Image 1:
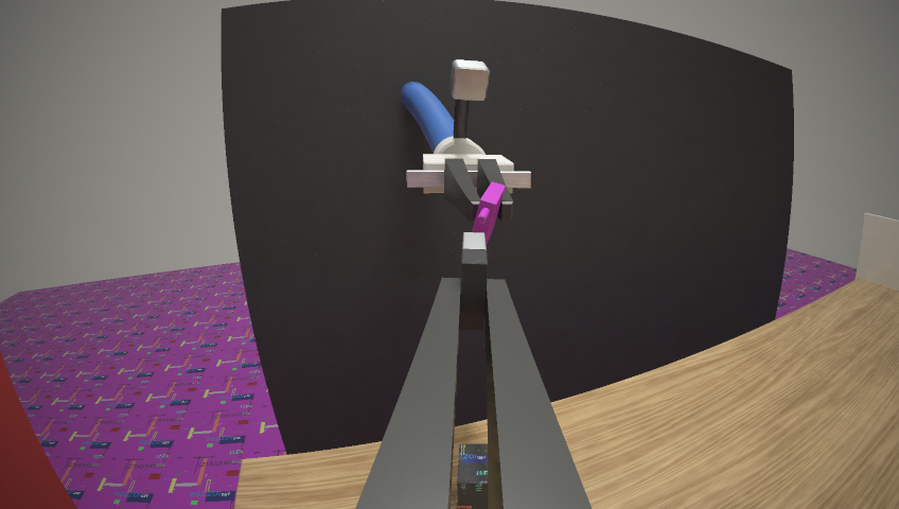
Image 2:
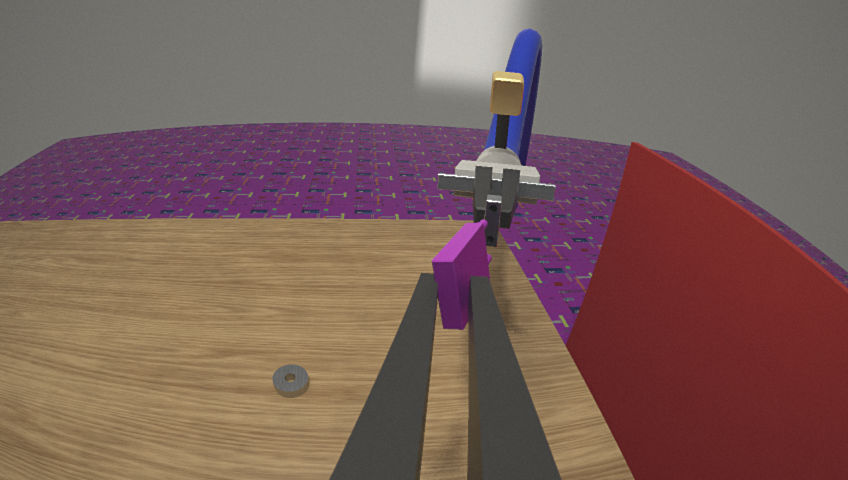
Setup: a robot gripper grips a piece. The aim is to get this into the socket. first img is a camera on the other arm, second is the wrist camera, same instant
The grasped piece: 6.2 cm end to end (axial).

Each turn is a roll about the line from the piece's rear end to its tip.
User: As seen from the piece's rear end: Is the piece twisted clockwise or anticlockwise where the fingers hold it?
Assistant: anticlockwise
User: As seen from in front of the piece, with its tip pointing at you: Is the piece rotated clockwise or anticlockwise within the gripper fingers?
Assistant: clockwise
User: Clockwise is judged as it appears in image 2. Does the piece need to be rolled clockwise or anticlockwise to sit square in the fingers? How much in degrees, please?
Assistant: clockwise, 12.2 degrees
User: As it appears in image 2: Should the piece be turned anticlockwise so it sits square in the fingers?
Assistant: no
